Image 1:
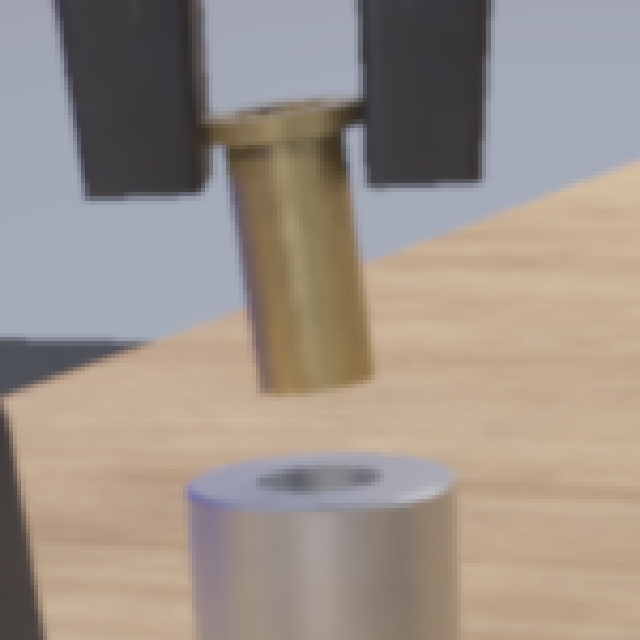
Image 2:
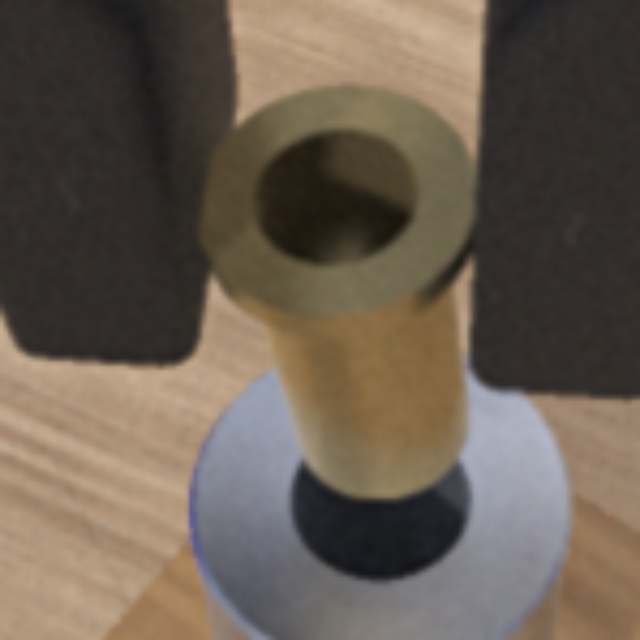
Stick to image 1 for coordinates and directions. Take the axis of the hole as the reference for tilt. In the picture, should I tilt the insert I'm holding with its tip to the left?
Yes
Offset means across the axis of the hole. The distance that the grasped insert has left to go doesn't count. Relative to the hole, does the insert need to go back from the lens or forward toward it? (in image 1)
Forward toward the lens, 1 mm.
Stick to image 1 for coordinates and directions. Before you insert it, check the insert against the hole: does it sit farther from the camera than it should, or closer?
Farther
